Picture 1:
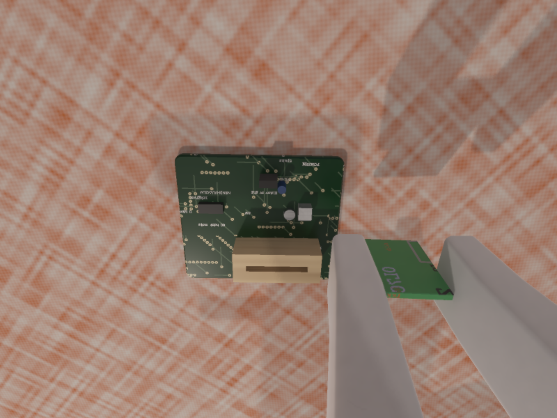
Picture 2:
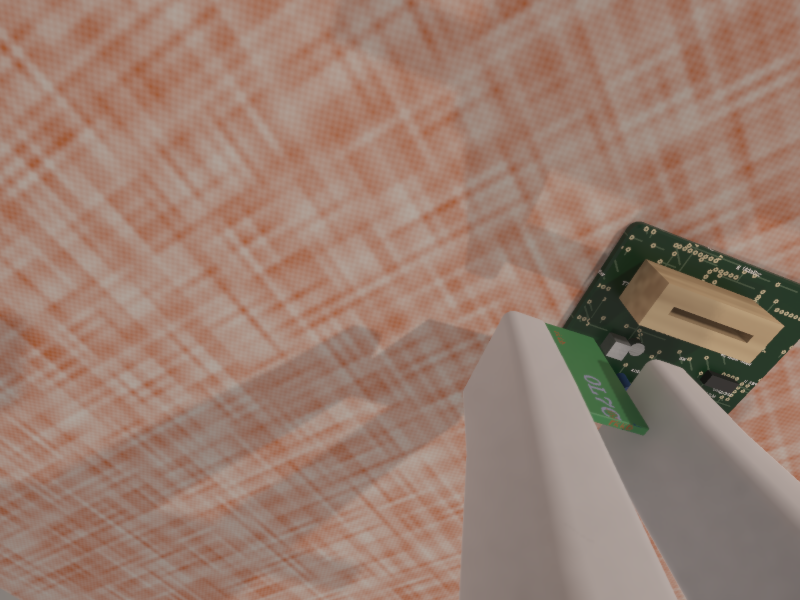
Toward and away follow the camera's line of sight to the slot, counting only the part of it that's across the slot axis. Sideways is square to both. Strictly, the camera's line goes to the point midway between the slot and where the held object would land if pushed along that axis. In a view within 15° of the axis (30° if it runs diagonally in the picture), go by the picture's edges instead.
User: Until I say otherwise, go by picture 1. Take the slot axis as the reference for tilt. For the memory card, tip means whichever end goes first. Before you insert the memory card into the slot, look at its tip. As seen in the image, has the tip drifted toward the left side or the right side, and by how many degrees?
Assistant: The right side, 2 degrees
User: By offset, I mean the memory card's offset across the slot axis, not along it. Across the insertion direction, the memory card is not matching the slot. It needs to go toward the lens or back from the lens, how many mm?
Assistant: Back from the lens, 2.1 mm.
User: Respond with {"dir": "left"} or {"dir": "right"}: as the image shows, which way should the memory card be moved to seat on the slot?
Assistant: {"dir": "left"}
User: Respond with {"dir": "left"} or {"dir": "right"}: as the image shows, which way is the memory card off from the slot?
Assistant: {"dir": "right"}
